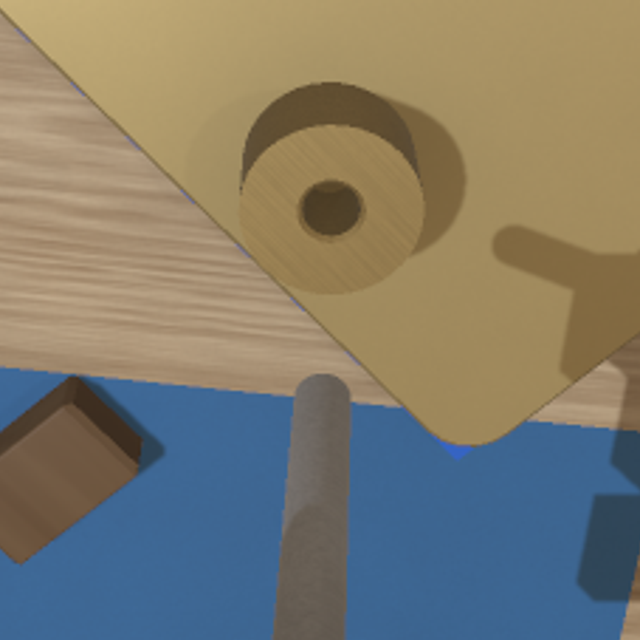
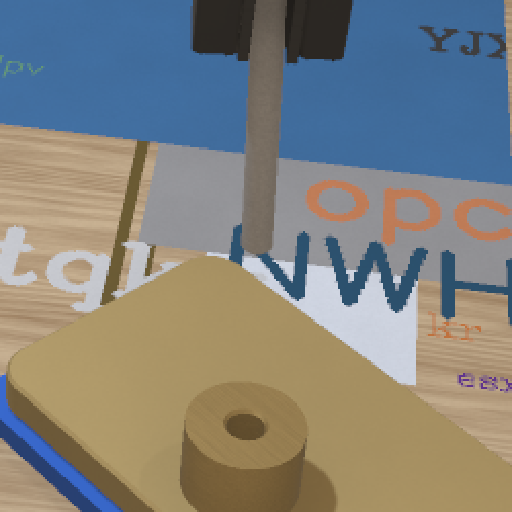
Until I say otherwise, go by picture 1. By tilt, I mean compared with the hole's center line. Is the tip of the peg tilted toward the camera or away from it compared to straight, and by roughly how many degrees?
Away from the camera, 2°
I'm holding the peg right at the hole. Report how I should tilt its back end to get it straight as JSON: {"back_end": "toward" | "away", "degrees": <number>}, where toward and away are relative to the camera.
{"back_end": "away", "degrees": 2}
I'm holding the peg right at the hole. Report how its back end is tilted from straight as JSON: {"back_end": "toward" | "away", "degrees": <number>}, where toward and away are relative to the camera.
{"back_end": "toward", "degrees": 2}
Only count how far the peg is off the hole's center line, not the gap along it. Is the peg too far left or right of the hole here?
left
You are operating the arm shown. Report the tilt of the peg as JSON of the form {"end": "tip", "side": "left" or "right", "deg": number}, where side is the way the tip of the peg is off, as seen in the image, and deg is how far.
{"end": "tip", "side": "right", "deg": 2}
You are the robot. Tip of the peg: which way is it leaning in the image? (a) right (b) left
a
